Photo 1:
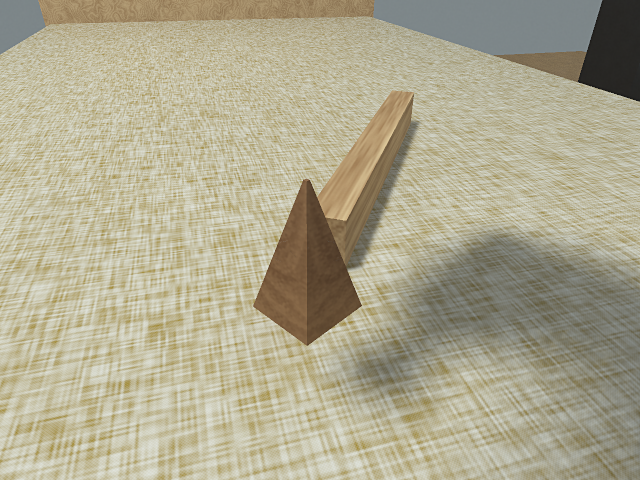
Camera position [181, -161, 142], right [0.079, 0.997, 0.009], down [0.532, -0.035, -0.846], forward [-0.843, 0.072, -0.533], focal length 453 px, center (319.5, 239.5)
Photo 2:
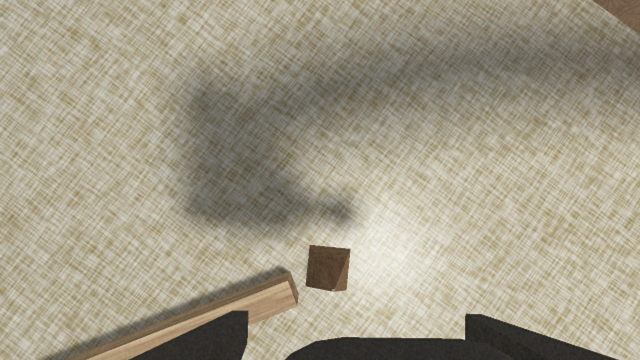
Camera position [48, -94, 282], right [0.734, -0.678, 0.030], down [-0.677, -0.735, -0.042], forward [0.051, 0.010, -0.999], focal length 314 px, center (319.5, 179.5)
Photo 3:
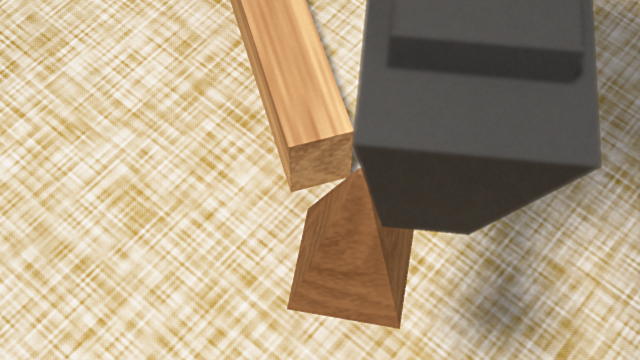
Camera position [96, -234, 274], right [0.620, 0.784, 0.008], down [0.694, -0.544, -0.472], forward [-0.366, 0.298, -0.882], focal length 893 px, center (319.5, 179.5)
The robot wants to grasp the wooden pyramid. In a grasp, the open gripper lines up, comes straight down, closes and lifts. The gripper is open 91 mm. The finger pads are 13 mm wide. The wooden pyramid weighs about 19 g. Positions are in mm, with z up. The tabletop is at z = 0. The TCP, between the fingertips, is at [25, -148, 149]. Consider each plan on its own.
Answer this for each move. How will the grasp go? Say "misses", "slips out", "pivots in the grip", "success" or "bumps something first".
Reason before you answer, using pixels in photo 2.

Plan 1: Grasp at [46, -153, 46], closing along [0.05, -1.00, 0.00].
Open fingertips: [318, 211] and [405, 296]
Their height above the table: 46 mm
Way in: clear.
Between the pads: nothing. They close 15 mm to the side of it.
Answer: misses

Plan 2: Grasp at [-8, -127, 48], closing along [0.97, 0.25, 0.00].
Open fingertips: [250, 331] and [318, 225]
Their height above the table: 48 mm
Way in: clear.
Between the pads: nothing. They close 17 mm to the side of it.
Answer: misses
